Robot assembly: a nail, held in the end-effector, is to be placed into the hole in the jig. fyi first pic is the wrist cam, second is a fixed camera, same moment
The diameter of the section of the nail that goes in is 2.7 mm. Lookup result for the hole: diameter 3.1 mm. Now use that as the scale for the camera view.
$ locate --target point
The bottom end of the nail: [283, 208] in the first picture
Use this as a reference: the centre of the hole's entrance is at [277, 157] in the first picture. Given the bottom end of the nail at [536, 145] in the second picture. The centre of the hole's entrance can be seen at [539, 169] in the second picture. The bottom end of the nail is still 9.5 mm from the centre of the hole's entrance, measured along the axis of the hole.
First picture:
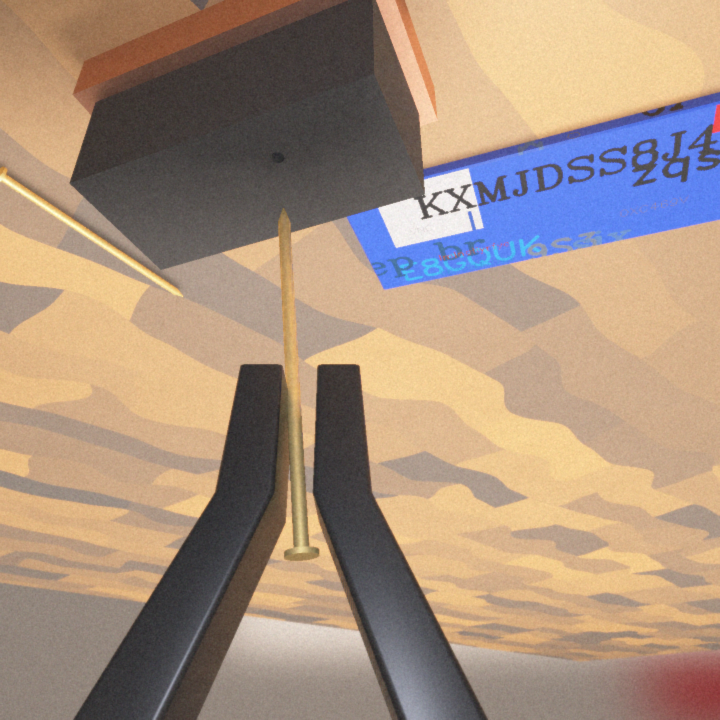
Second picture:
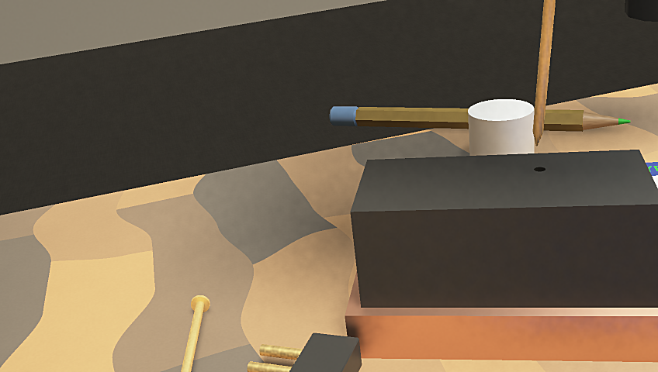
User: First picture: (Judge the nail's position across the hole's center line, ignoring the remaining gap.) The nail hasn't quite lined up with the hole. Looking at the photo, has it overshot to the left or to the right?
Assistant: It has overshot to the right.
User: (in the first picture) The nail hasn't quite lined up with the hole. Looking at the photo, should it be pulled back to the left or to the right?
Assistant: It should be pulled back to the left.
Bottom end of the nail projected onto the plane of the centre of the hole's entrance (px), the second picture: [536, 178]
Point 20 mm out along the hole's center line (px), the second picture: [539, 99]
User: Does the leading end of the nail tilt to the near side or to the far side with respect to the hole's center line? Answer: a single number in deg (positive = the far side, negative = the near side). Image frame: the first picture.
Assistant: 0
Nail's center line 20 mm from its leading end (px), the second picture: [543, 73]
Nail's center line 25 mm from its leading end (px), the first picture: [288, 299]
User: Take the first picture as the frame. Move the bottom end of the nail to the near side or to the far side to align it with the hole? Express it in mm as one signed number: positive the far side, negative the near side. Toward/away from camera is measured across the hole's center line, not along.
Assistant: -5.9
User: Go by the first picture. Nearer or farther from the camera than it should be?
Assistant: farther
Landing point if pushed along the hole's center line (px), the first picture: [285, 178]
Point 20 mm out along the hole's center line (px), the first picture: [271, 224]
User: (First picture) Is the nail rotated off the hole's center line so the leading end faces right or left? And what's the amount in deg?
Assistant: 6° left
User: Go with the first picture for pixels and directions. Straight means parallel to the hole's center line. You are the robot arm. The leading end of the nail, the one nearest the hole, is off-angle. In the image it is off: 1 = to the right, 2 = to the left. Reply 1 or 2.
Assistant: 2
